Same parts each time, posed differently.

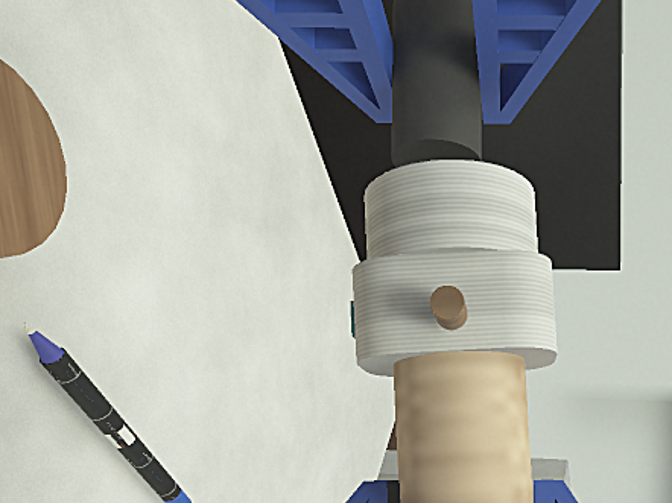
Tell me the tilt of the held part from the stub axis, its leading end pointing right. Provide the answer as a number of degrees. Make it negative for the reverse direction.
-3

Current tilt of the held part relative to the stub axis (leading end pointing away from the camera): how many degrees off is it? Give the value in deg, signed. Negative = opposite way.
-1

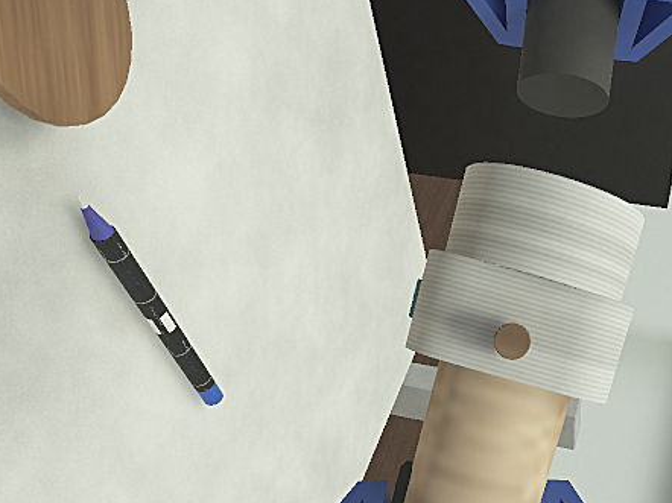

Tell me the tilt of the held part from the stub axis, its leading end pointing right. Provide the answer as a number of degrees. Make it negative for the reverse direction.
+9

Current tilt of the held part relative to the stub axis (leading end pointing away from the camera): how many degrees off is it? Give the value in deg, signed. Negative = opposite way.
-8
